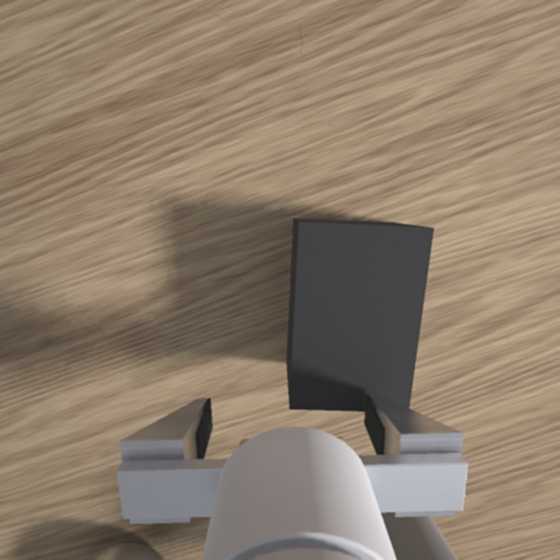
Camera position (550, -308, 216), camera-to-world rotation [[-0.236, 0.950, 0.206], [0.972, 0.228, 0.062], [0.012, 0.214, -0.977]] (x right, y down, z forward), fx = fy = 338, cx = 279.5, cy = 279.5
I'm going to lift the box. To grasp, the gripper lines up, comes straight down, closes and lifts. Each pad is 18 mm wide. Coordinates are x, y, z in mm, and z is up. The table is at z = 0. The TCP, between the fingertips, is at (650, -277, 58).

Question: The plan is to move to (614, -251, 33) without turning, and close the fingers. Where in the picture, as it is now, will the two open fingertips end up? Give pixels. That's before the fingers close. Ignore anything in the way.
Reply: (276, 341) and (414, 338)

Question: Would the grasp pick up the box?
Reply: Yes.

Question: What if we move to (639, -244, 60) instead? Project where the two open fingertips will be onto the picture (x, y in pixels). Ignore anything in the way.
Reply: (279, 410) and (433, 407)

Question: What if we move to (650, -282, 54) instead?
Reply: (204, 407) and (354, 403)
